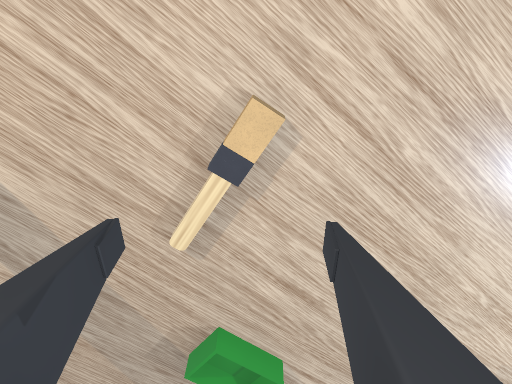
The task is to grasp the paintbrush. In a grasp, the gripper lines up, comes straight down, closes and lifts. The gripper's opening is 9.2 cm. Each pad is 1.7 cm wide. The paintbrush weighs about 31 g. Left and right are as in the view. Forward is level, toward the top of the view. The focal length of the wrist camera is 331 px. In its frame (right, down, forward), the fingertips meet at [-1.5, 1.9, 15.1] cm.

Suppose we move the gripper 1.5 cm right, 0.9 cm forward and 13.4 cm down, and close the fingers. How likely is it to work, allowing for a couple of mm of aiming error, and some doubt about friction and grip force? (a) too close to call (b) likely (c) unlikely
a

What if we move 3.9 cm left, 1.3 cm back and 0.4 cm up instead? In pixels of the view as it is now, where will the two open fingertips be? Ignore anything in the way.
[40, 259] and [237, 263]

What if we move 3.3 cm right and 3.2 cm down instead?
[206, 199] and [377, 201]

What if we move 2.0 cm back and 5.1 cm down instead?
[159, 211] and [307, 213]

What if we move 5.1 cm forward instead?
[97, 123] and [337, 126]
